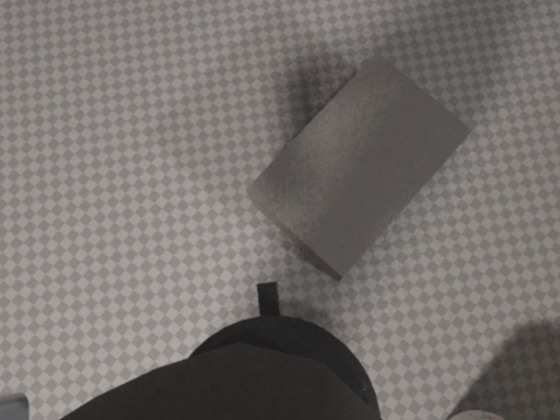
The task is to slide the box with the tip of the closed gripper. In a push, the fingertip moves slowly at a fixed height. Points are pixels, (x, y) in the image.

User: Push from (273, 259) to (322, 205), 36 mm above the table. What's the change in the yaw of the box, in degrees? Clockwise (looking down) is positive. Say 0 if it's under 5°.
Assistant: 0
